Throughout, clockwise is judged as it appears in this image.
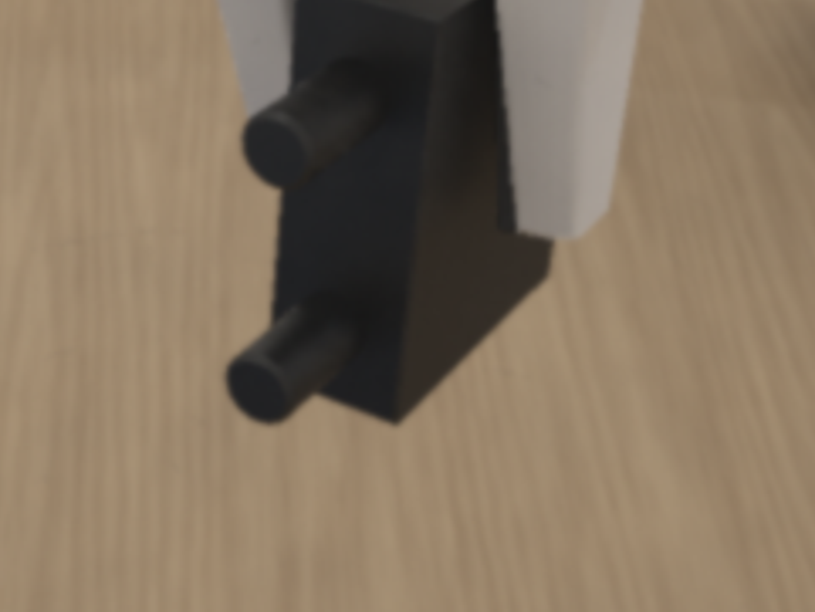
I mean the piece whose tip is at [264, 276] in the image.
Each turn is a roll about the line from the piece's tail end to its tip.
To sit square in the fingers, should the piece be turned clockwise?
No
